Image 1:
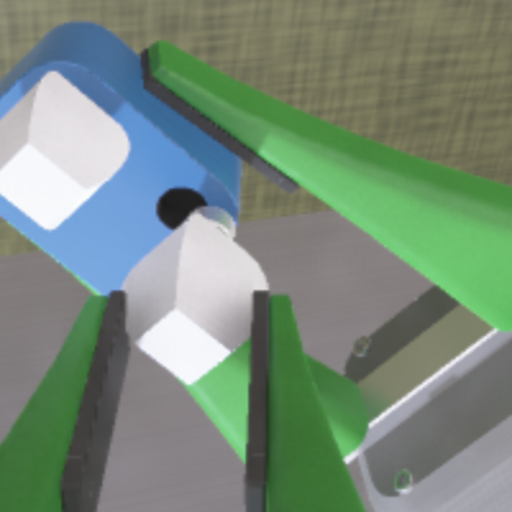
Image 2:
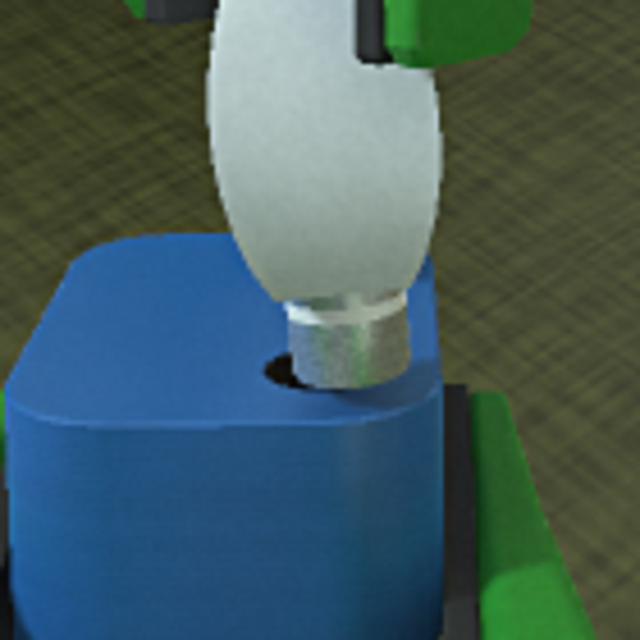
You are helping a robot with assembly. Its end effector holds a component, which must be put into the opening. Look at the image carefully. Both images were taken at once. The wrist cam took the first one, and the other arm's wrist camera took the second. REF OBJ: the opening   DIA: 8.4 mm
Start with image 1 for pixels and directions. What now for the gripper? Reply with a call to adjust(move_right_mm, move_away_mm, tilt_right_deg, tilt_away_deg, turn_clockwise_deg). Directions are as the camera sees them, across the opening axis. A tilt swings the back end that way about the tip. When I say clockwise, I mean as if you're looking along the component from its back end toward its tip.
adjust(-5.2, -1.2, 4, -3, 0)
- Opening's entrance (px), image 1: (182, 209)
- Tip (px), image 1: (211, 225)
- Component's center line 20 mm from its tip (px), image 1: (193, 301)
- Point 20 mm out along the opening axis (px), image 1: (170, 277)
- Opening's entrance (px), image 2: (325, 368)
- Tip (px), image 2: (352, 368)
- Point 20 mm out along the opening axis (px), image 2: (322, 93)
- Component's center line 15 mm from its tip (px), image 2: (332, 155)
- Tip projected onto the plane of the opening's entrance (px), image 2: (352, 393)
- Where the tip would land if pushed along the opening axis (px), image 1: (211, 219)
